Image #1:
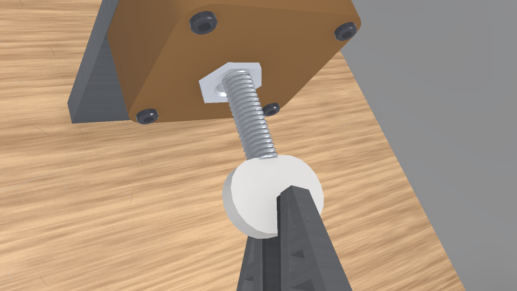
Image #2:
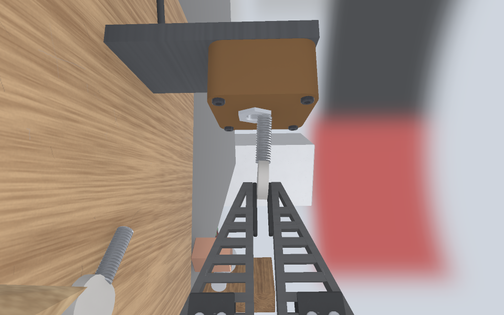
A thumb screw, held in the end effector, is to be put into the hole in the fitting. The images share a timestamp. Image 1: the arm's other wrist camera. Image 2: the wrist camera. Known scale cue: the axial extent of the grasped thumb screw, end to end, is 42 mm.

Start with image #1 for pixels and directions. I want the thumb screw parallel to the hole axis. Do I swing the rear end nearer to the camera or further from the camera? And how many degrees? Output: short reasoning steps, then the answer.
Tip at x=235, y=77
30 mm back along its center line: x=270, y=184
If it were straight, that would be at x=273, y=181
The difference has a component of 1.5 px further from the camera
At about 1.06 px/mm, that's 1.5 / 1.06 = 1.4 mm
Its rear end leans asin(1.4 / 30) = 3° that way, so its tip points nearer to the camera
Answer: 3 degrees nearer
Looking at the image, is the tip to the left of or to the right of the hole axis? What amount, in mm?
1.7 mm right
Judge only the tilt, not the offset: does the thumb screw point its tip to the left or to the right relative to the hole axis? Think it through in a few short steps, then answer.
Tip at x=235, y=77
30 mm back along its center line: x=270, y=184
If it were straight, that would be at x=273, y=181
The difference has a component of 3.7 px to the left
At about 4.13 px/mm, that's 3.7 / 4.13 = 0.9 mm
Its rear end leans asin(0.9 / 30) = 2° that way, so its tip points to the right
Answer: right
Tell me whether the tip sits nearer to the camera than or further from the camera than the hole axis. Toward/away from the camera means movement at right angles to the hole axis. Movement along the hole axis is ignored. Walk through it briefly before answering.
Image #1: tip at x=235, y=77, hole at x=232, y=86
Image #2: tip at x=264, y=117, hole at x=254, y=117
Let g be the gap along the axis, d the offset away from image #1's camera, and s the offset to the right in image #1
s ≈ 1.7 mm
In image #1 it looks -2.0 mm out along the axis: 0.89 g + 0.45 d = -2.0
In image #2 it looks 5.1 mm across the axis (right is positive): -0.8 d + 0.6 s = 5.1
Solving: g = 0.3 mm, d = -5.1 mm
Answer: nearer
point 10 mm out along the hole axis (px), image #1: x=243, y=118
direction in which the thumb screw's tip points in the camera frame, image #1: [-0.30, -0.91, 0.29]
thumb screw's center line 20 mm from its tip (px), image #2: x=263, y=154
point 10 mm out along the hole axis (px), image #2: x=255, y=136
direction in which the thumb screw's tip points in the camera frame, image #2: [0.05, -0.98, 0.17]
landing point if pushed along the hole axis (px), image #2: x=264, y=116
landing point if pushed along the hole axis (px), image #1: x=235, y=75
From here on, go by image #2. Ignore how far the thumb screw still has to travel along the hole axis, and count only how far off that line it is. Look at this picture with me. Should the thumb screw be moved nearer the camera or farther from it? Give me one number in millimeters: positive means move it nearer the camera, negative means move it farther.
-1.5 mm
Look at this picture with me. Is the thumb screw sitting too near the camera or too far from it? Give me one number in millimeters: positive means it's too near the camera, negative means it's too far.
+1.5 mm
